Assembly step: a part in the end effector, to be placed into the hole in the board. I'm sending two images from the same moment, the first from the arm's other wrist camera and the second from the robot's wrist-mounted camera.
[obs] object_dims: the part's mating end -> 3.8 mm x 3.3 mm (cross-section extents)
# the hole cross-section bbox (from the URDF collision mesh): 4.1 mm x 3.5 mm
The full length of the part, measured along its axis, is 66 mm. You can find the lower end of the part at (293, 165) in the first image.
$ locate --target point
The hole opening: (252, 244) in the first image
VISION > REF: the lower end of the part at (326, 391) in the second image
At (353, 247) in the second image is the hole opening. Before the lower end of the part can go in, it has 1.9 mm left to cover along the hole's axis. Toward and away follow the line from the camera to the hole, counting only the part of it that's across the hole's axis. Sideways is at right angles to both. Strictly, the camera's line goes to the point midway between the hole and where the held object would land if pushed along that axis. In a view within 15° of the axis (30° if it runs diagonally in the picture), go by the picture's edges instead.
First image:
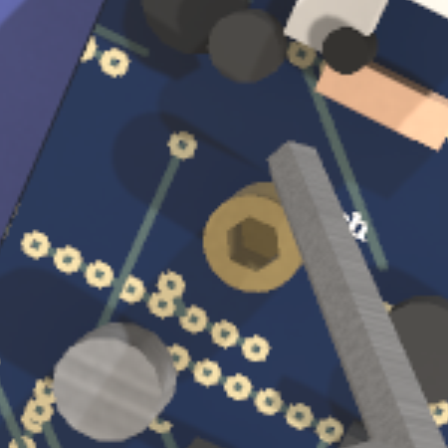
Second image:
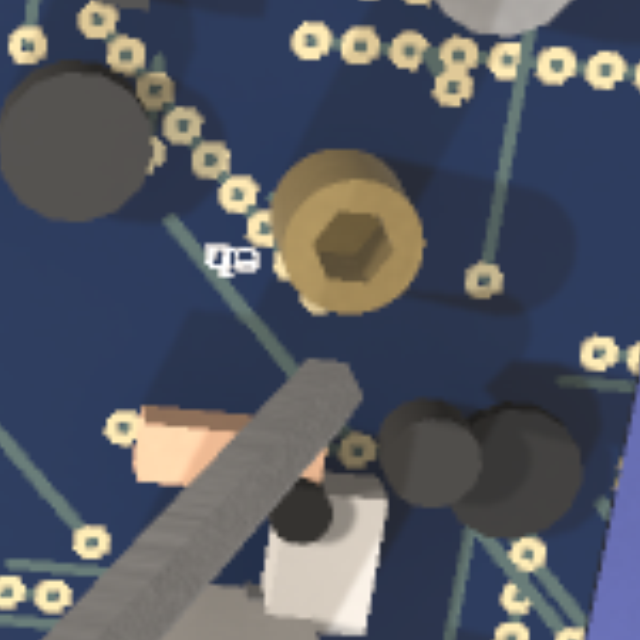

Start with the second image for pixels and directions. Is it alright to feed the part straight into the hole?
Not yet. Swing the part's rear end 18° to the right and 13° away from the viewer, pivoting on its tip. Turn it 6° clockwise, as seen from its rear end. Shift the part 3.9 mm to the right and 5.7 mm toward the viewer. Then guide it straight in.
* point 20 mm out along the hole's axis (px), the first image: (182, 309)
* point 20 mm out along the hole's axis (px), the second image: (419, 388)
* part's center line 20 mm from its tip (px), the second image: (219, 510)
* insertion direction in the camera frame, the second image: [0.01, -0.37, 0.93]
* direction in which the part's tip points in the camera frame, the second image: [0.37, -0.28, 0.88]
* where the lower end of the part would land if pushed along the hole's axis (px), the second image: (321, 378)
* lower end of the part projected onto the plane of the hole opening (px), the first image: (299, 160)
